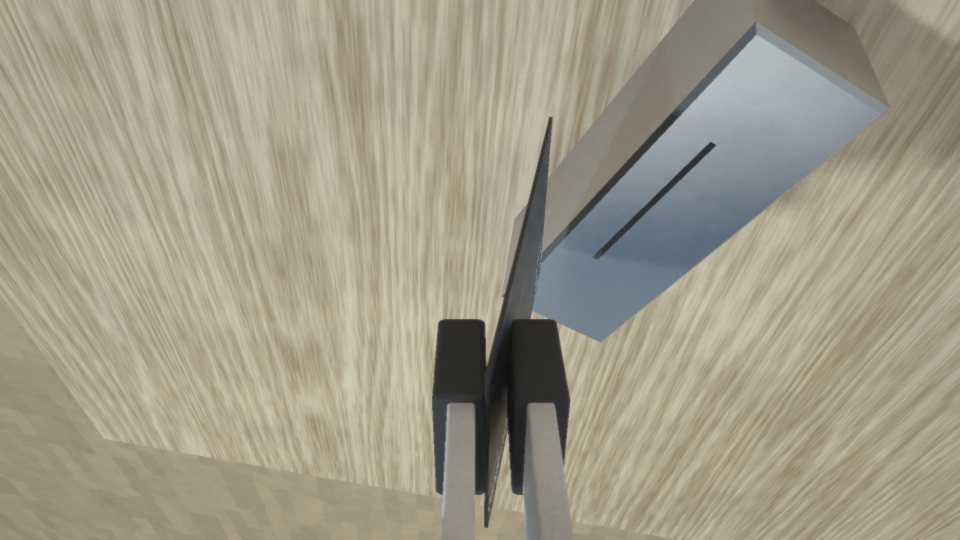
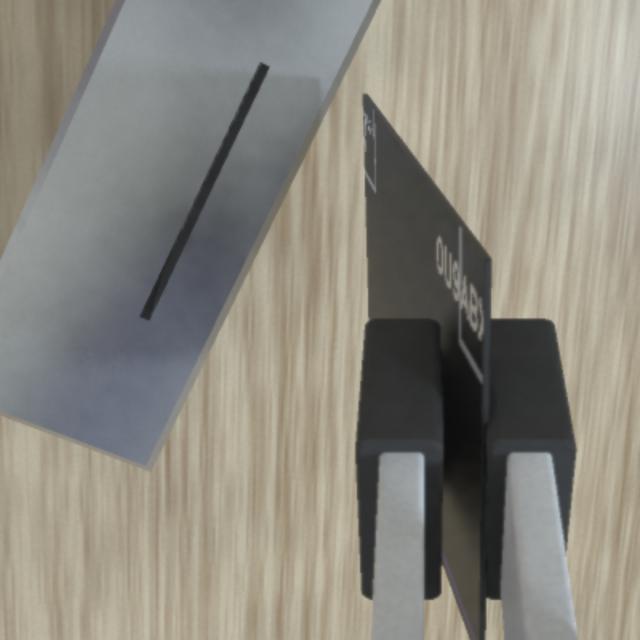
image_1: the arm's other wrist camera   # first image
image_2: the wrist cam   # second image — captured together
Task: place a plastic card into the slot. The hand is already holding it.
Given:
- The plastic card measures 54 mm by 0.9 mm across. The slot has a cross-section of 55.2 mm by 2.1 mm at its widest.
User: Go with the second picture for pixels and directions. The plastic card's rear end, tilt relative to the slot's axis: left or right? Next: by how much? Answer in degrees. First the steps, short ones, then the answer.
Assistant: Leading end at (368, 234)
50 mm back along its center line: (422, 346)
If it were straight, that would be at (403, 321)
The difference has a component of 18.7 px right
At about 6.8 px/mm, that's 18.7 / 6.8 = 2.8 mm
Its rear end leans asin(2.8 / 50) = 3° that way, so its leading end points left
Final answer: 3° right
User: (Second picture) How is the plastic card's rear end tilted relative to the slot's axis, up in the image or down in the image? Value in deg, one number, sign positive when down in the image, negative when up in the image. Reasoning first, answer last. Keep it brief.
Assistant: Leading end at (368, 234)
50 mm back along its center line: (422, 346)
If it were straight, that would be at (403, 321)
The difference has a component of 26.8 px down in the image
At about 6.47 px/mm, that's 26.8 / 6.47 = 4.1 mm
Its rear end leans asin(4.1 / 50) = 5° that way, so its leading end points up in the image
Final answer: 5
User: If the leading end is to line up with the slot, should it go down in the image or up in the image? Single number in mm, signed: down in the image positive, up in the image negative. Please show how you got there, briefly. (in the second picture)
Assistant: Leading end at (368, 234), slot at (203, 194)
Gap along the axis ≈ 9.7 mm
Pushed straight in, it lands at (363, 222)
Its miss has a component of 33.3 px down in the image
Scale that way ≈ 5.01 px/mm
Offset = 33.3 / 5.01 = 6.6 mm
Final answer: -6.6
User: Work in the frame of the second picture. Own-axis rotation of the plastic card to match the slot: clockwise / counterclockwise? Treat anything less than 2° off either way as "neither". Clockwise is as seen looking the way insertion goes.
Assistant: clockwise
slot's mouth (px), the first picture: (648, 206)
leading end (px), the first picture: (544, 200)
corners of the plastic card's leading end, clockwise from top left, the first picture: (549, 121), (552, 121), (540, 267), (537, 267)
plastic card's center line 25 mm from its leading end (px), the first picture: (531, 258)
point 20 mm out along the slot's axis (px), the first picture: (649, 254)
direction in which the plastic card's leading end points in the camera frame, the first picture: [0.20, -0.67, 0.71]
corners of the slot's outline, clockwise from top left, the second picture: (259, 63), (269, 68), (149, 319), (139, 315)
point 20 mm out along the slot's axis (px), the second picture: (198, 219)
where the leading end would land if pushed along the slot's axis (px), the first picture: (547, 179)
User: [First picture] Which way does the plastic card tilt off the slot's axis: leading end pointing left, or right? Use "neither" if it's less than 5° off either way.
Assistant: neither
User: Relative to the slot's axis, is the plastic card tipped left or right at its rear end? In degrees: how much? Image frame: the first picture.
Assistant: 3° left
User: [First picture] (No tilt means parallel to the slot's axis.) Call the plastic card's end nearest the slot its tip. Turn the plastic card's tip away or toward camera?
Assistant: toward
